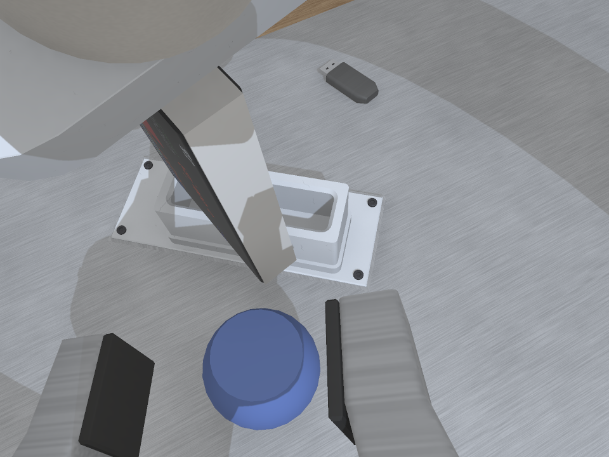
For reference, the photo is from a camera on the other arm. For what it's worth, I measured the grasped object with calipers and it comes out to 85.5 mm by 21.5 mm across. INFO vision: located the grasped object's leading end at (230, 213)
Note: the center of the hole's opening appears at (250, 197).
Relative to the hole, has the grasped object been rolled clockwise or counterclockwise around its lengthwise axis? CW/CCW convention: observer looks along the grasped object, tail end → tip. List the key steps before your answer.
Across its tip, its midline runs from (215, 224) to (246, 201)
Matched to the hole, that would run from (225, 230) to (236, 196)
So it's rolled about 38° clockwise
Answer: Clockwise
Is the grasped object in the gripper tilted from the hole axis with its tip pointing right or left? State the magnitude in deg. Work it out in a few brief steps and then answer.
Tip at (230, 213)
50 mm back along its center line: (204, 163)
If it were straight, that would be at (209, 159)
The difference has a component of 6.0 px left
At about 2.33 px/mm, that's 6.0 / 2.33 = 2.6 mm
Its tail end leans asin(2.6 / 50) = 3° that way, so its tip points right
Answer: Right, 3°
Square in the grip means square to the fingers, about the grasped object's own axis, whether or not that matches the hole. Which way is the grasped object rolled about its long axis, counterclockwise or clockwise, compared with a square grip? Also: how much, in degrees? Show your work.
Across its tip, its midline runs from (215, 224) to (246, 201)
Square in the fingers, that would run from (215, 225) to (245, 201)
So it's rolled about 1° clockwise
Answer: Clockwise, 1°
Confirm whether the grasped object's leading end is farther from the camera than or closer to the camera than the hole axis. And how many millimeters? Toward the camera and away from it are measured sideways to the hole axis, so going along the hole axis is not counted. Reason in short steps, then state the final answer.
Tip at (230, 213), hole at (250, 197)
Gap along the axis ≈ 0.9 mm
Pushed straight in, it lands at (231, 214)
Its miss has a component of 9.5 px closer to the camera
Scale that way ≈ 1.65 px/mm
Offset = 9.5 / 1.65 = 5.8 mm
Answer: Closer, 5.8 mm
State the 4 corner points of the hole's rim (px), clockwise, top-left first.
(181, 167), (335, 192), (326, 230), (167, 201)
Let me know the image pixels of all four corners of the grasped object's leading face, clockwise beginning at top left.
(171, 171), (201, 150), (296, 259), (264, 284)
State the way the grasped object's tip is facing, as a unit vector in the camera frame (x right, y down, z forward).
[0.10, 0.40, 0.91]
